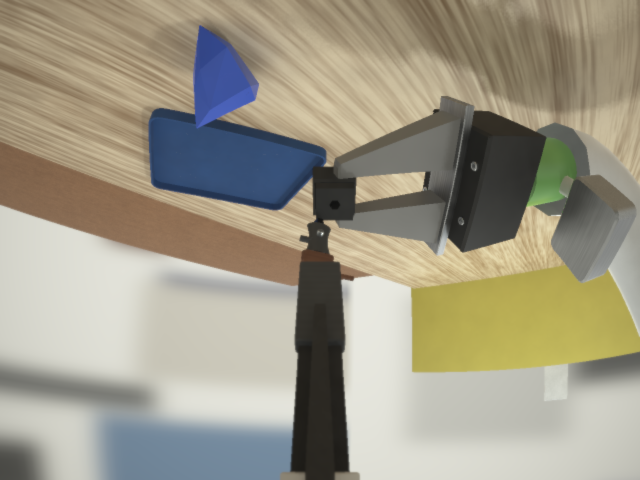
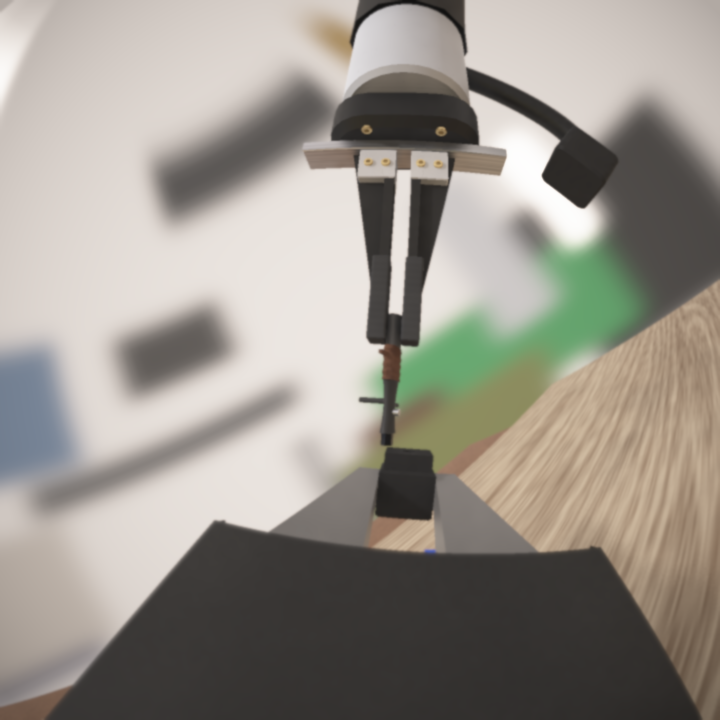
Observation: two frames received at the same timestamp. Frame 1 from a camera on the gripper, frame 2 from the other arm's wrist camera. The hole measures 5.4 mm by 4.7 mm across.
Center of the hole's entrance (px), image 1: [334, 205]
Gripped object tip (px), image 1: [319, 221]
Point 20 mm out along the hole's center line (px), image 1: [336, 228]
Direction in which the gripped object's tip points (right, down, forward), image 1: [0.02, -0.60, 0.80]
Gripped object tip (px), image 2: [386, 445]
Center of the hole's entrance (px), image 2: [408, 451]
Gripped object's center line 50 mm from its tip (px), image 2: [394, 322]
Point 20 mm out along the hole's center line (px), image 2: [413, 398]
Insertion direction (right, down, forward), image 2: [-0.08, 0.99, -0.12]
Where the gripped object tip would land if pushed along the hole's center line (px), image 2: [386, 447]
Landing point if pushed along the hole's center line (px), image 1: [319, 221]
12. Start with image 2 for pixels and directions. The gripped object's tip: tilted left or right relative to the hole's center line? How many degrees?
Right, 1°
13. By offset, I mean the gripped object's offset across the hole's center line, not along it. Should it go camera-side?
Yes.
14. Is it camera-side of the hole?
No.
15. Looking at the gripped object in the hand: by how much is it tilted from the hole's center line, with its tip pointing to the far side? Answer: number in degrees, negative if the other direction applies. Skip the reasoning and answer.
-1
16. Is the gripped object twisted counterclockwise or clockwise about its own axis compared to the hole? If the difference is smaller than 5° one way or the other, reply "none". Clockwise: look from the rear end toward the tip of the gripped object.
Clockwise
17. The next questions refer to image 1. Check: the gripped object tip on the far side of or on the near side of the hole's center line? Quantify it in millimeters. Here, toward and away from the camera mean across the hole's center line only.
Far side, 9 mm
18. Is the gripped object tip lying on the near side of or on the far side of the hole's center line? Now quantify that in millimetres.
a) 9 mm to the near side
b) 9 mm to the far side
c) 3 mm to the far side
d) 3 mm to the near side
b
